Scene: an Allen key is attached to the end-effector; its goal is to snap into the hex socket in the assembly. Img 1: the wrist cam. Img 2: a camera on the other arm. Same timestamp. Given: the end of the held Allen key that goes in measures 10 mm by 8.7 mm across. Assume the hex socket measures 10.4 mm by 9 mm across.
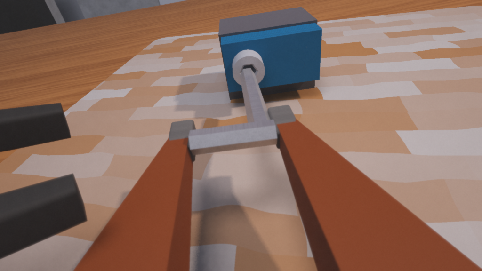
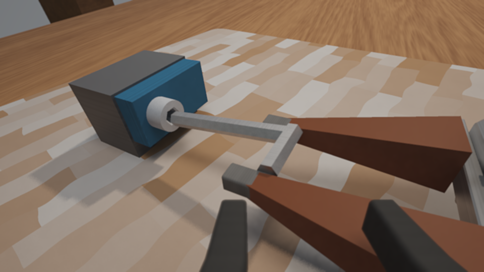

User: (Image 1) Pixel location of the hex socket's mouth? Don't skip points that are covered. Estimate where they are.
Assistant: x=248, y=72
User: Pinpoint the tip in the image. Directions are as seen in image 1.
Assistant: x=247, y=74
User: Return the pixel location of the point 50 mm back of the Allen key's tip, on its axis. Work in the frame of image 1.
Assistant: x=254, y=103
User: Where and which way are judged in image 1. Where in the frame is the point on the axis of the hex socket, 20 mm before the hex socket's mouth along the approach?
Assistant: x=251, y=85
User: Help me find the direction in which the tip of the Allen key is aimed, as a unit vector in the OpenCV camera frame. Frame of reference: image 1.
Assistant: [-0.04, -0.49, 0.87]
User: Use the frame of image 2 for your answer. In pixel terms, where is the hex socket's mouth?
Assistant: x=172, y=116
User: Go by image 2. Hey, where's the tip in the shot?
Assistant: x=175, y=118
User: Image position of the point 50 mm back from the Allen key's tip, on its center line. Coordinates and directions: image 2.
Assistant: x=238, y=128
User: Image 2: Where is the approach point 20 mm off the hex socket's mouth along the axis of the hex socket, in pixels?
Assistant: x=195, y=122
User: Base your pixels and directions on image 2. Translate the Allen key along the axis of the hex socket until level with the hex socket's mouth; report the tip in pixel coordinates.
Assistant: x=171, y=117
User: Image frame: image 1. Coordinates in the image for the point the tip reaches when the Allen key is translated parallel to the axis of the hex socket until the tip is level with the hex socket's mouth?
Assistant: x=246, y=72
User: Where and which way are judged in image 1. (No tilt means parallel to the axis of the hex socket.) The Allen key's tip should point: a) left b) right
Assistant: b
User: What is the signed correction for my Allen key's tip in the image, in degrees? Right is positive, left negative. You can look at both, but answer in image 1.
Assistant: 2°
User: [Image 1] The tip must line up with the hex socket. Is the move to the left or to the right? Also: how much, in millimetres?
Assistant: right, 1.3 mm
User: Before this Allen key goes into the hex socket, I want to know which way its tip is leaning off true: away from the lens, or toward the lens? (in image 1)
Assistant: Away from the lens
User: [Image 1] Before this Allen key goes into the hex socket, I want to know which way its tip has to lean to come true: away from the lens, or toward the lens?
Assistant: Toward the lens
